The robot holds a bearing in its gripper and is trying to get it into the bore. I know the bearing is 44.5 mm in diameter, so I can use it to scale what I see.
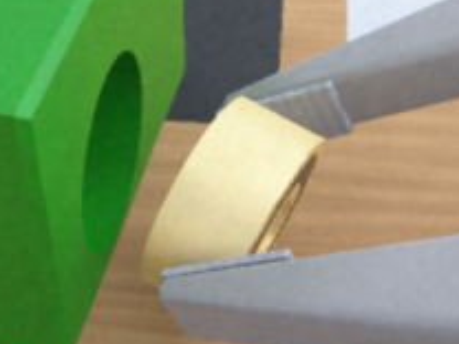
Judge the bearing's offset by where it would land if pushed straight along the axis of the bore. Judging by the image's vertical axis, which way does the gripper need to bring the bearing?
Up
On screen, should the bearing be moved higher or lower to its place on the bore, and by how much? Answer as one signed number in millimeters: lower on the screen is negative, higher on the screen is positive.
+5 mm
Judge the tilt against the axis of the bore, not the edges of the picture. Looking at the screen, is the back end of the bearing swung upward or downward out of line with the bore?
downward
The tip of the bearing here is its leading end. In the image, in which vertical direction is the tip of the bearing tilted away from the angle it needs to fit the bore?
Up
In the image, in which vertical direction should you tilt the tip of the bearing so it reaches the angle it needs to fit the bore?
Down
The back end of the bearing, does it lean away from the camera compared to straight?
No
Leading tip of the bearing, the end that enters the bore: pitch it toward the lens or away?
Toward the lens
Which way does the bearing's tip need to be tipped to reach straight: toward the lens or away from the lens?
Toward the lens, by 2°.
